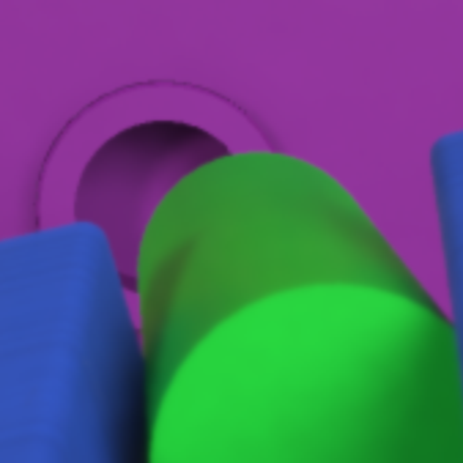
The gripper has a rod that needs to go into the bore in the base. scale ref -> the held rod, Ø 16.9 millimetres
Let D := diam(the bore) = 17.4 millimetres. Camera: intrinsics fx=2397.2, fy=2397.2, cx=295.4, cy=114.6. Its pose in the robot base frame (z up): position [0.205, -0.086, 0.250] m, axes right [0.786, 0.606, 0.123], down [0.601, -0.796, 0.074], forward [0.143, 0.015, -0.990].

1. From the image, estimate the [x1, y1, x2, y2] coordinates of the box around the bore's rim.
[74, 120, 251, 296]
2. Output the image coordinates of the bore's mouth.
(163, 208)
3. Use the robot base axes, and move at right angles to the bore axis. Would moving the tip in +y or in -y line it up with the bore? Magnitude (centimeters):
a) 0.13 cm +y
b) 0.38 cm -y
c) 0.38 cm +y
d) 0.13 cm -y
b
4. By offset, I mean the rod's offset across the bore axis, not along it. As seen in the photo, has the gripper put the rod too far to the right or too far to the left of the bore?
It has put it too far to the right.
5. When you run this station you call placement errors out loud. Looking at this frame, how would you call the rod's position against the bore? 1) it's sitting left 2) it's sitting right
2
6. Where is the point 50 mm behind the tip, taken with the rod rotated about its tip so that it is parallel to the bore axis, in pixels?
(365, 411)
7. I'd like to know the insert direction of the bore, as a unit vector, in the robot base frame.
[0.00, 0.00, -1.00]
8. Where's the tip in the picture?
(257, 271)
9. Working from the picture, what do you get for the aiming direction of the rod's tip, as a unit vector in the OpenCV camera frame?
[-0.08, -0.09, 0.99]
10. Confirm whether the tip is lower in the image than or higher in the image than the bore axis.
Higher
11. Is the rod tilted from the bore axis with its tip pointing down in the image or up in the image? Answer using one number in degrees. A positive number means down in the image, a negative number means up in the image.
-1.0
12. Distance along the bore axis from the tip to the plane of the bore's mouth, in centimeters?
Hard to tell from nearly end-on: probably 5.50 to 7.90 cm. A side view would help.
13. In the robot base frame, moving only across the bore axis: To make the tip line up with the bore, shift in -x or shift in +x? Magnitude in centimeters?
+x, 0.03 cm
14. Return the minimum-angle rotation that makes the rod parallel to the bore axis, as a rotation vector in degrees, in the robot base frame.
[-2, 2, 0]
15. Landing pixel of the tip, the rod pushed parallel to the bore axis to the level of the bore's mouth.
(184, 175)
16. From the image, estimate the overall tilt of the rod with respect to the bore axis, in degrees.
2.9°
